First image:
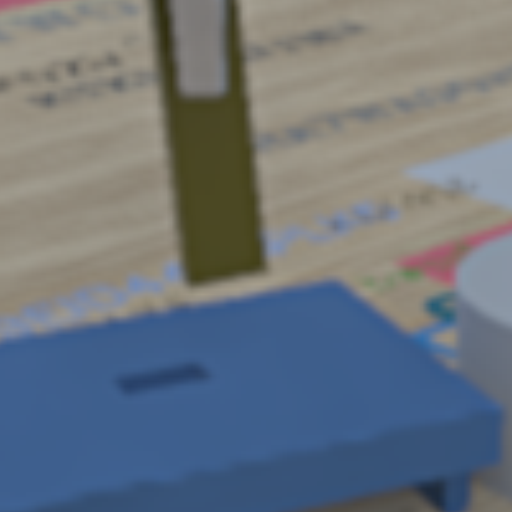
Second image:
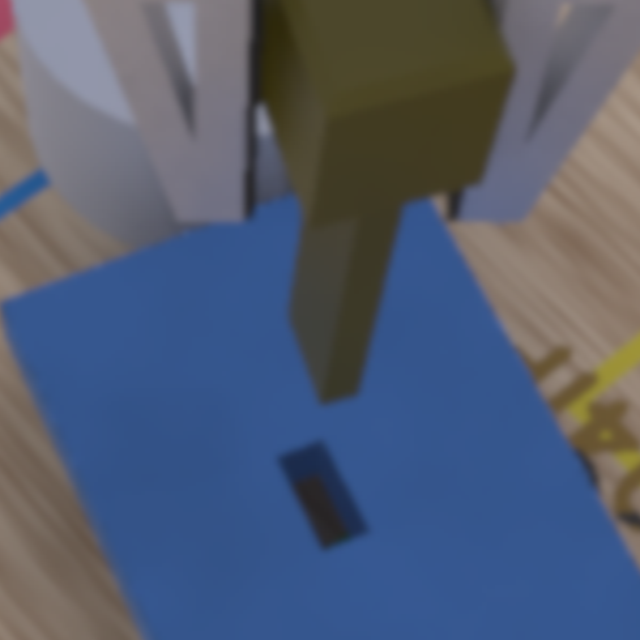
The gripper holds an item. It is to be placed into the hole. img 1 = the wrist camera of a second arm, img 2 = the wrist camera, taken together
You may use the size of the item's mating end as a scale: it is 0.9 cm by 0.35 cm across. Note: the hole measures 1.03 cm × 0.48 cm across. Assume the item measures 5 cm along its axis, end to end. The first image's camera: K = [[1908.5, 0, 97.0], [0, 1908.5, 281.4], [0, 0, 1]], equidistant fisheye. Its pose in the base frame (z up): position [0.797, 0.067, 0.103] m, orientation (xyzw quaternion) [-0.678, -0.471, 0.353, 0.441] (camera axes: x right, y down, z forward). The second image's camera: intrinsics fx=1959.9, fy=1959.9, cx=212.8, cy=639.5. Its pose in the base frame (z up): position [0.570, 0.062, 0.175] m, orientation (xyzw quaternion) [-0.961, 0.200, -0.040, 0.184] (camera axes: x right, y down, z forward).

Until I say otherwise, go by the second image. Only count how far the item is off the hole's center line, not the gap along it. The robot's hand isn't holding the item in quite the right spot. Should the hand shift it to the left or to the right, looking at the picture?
It should shift it to the right.
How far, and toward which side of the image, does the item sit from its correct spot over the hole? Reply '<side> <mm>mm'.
left 1.5mm
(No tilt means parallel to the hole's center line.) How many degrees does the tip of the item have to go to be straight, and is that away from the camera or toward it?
3°, toward the camera
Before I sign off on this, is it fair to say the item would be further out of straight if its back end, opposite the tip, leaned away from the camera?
No
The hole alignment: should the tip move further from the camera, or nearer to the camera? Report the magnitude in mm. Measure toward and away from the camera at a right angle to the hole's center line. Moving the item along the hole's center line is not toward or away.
7.4 mm nearer
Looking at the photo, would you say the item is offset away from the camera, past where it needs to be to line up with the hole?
Yes
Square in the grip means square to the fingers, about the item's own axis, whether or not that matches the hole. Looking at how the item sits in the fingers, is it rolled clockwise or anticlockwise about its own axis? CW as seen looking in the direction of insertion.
anticlockwise
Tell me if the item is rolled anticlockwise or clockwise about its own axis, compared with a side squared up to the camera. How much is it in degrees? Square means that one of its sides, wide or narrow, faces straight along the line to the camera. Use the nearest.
28° anticlockwise
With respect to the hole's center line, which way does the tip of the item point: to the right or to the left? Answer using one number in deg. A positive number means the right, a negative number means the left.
-2
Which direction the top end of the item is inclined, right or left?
It is inclined to the right.
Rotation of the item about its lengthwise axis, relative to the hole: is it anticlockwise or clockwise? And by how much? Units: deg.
6° clockwise
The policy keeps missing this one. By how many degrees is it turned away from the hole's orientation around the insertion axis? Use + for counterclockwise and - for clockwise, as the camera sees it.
-6°
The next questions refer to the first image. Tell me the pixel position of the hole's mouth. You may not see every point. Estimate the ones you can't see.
[162, 378]
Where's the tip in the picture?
[224, 275]
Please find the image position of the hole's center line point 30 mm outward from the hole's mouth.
[147, 122]
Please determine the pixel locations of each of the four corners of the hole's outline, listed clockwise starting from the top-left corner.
[111, 378], [197, 362], [212, 377], [125, 394]
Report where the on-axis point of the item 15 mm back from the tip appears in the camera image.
[209, 146]
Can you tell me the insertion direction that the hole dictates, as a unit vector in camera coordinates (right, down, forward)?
[0.06, 0.93, 0.36]
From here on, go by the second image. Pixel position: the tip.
[322, 355]
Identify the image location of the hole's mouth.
[322, 494]
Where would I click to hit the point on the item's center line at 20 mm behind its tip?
[345, 238]
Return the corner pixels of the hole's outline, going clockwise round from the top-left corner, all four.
[275, 457], [322, 438], [370, 532], [322, 551]
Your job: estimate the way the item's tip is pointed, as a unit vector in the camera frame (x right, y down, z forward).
[-0.03, 0.31, 0.95]
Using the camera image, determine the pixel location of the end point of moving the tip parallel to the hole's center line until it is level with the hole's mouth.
[315, 421]
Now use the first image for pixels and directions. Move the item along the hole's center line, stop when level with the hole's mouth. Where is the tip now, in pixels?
[228, 375]
